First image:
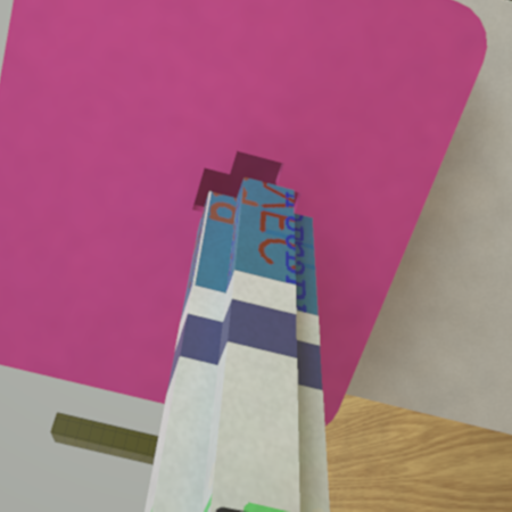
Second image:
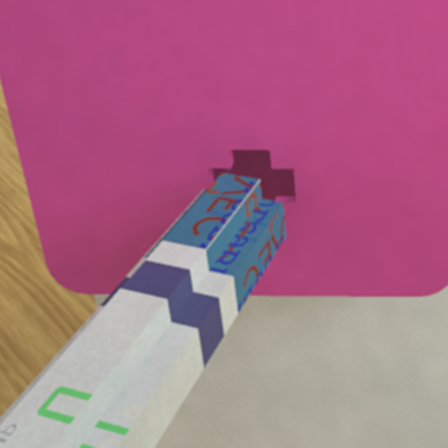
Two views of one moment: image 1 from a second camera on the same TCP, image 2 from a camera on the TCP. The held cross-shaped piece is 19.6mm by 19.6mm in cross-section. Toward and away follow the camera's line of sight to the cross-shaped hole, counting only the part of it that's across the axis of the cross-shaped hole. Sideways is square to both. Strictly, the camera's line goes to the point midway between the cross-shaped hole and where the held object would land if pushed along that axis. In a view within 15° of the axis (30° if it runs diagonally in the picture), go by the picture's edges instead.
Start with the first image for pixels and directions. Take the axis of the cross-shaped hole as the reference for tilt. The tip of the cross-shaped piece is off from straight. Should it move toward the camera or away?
away

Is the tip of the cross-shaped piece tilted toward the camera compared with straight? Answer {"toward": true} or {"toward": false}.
{"toward": true}

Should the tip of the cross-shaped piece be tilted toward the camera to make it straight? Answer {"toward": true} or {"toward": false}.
{"toward": false}

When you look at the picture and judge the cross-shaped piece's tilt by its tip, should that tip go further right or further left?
The tip should go further left.

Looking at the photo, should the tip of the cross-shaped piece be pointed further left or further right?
It should be pointed further left.

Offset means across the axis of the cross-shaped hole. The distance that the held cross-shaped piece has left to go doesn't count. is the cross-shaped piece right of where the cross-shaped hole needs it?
yes

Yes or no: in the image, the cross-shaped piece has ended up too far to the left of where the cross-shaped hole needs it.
No

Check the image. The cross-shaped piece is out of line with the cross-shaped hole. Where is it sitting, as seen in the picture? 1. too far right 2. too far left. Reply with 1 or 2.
1
